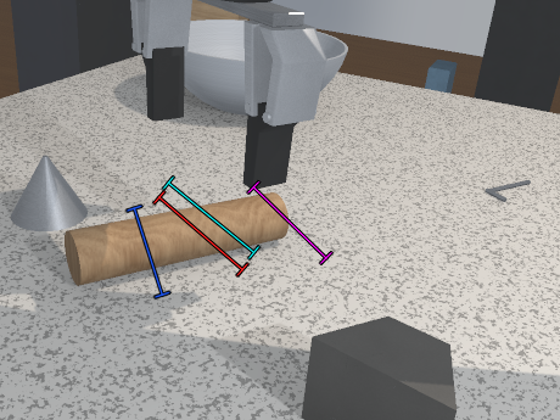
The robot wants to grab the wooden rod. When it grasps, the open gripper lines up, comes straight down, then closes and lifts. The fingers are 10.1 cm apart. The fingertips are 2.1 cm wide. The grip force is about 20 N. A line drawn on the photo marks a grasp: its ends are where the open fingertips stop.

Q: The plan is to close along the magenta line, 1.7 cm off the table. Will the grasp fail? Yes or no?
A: No
